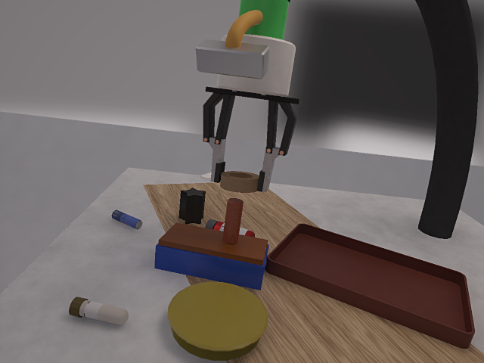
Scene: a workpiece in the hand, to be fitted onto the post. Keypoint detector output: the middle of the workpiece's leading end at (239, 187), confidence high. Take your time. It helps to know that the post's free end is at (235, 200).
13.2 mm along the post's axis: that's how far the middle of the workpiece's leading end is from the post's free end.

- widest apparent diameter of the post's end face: 14 px
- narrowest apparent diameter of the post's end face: 4 px
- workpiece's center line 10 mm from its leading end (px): (240, 179)
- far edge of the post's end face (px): (235, 198)
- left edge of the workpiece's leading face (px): (220, 185)
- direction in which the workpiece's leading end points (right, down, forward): [-0.08, 0.97, 0.22]
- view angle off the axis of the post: 73°
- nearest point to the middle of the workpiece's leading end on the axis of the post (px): (237, 189)
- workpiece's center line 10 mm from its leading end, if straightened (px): (240, 179)

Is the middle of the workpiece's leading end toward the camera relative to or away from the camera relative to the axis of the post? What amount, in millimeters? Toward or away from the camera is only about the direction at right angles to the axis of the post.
Unclear from this view: somewhere between 0.0 mm and 18.0 mm away. A closer look or another angle would help.

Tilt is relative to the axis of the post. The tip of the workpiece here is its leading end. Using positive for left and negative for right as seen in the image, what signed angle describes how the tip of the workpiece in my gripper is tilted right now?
-3°

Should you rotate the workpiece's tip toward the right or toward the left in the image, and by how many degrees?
Toward the left, 3°
